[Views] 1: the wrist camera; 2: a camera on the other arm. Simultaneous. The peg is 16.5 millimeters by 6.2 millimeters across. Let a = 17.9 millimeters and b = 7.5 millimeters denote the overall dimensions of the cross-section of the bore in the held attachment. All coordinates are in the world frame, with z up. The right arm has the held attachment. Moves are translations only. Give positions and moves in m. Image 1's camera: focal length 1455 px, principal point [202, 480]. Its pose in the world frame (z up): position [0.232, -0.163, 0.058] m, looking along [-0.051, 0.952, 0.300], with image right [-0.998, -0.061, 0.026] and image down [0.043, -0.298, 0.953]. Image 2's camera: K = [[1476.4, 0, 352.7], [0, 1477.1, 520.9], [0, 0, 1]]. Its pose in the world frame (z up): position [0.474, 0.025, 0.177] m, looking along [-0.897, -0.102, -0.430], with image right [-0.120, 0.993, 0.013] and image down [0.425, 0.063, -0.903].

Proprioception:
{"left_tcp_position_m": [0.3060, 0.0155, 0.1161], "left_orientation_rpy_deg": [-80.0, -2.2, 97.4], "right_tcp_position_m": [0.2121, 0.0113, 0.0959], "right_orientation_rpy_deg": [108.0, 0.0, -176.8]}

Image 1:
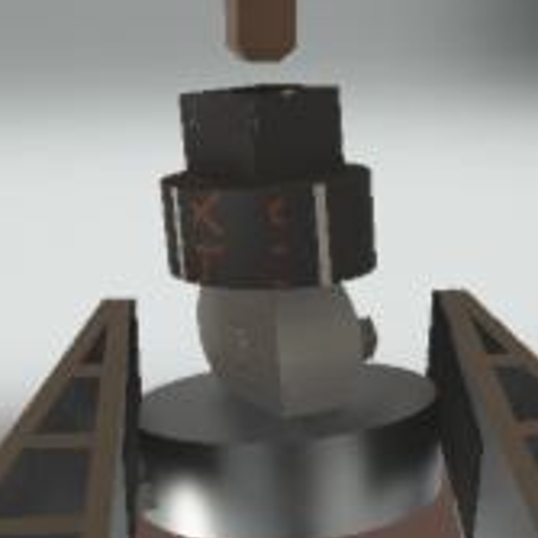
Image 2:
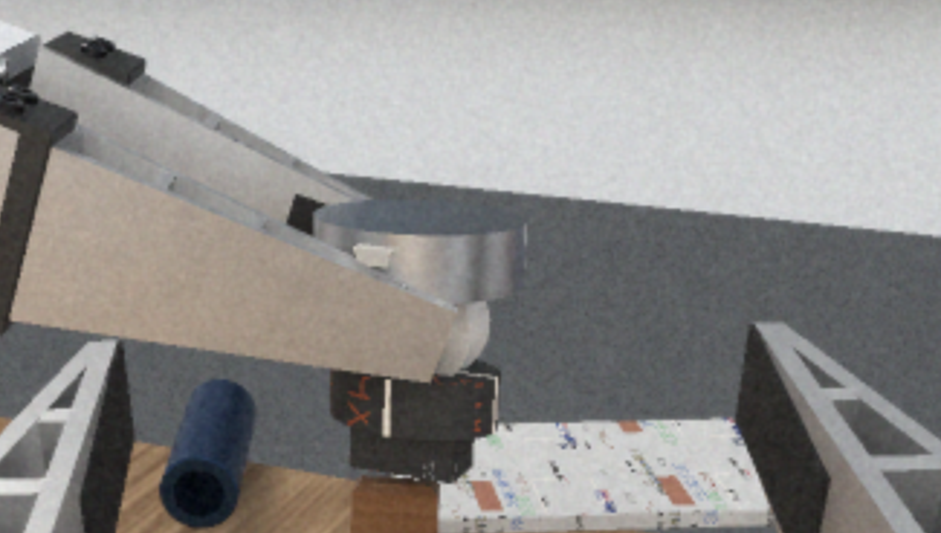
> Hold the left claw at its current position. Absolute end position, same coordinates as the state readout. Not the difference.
[0.3060, 0.0155, 0.1161]
